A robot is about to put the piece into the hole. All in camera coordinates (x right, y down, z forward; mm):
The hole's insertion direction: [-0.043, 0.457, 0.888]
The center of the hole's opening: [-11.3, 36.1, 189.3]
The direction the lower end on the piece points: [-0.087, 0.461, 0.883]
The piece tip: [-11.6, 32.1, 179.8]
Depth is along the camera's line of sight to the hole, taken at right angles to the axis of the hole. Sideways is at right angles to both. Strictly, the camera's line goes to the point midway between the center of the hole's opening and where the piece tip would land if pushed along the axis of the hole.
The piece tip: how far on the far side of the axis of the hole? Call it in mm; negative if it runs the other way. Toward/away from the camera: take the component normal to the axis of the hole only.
-0.8
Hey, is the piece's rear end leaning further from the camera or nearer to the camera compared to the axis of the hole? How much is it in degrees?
0 deg
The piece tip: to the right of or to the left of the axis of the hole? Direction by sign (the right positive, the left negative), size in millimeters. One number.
-0.8
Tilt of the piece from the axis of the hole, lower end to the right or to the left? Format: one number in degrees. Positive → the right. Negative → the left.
-3
